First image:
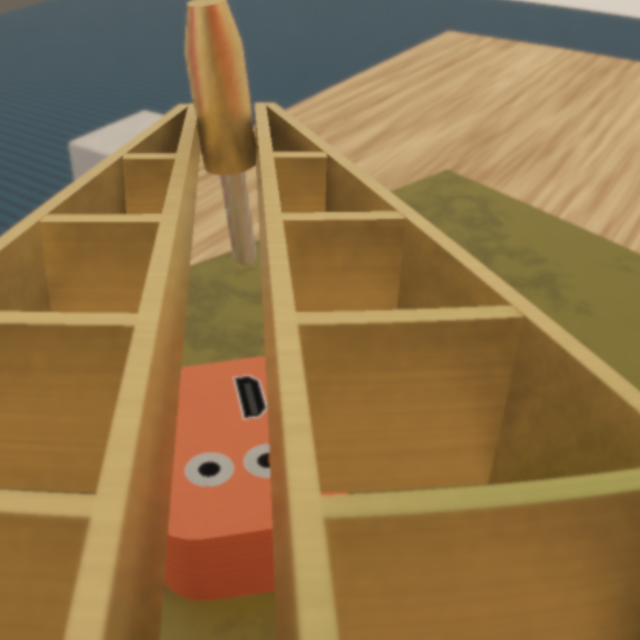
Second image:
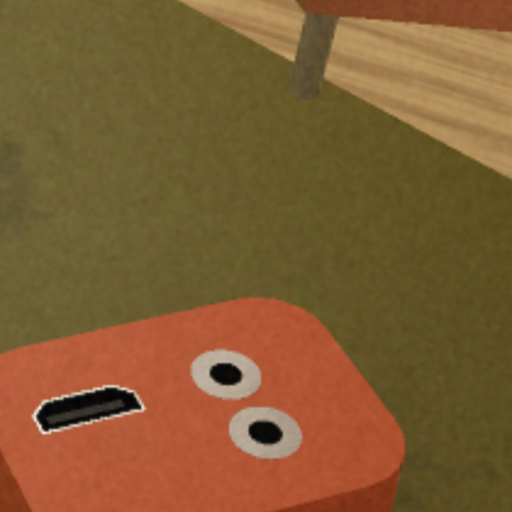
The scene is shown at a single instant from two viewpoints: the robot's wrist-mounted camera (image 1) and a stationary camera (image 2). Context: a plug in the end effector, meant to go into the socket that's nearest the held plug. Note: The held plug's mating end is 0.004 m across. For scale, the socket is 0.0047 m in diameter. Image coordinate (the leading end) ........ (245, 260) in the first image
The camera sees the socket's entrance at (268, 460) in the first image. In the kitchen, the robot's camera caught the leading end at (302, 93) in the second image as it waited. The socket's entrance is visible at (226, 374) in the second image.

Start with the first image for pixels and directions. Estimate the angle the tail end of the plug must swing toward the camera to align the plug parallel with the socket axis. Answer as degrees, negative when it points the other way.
-2
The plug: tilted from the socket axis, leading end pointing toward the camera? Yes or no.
no
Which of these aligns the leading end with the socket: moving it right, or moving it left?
right
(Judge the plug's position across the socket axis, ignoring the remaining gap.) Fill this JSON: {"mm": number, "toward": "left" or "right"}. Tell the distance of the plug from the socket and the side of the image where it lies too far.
{"mm": 1.8, "toward": "left"}
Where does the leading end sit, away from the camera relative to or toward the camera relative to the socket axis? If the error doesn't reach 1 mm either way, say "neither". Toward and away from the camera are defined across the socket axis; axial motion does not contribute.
toward
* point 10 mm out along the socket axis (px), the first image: (266, 424)
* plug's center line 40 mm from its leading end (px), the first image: (210, 27)
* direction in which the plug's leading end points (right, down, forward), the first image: [0.14, 0.89, 0.43]
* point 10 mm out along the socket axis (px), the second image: (234, 321)
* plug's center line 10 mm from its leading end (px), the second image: (318, 29)
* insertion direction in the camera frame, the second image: [-0.05, 0.82, 0.57]
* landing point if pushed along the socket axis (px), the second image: (253, 380)
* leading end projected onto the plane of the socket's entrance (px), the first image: (260, 472)
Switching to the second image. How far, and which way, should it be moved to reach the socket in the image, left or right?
3.9 mm left
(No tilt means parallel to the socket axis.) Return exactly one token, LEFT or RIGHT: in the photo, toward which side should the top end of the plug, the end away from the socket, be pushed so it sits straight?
LEFT
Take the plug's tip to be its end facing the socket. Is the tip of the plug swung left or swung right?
It's swung left.
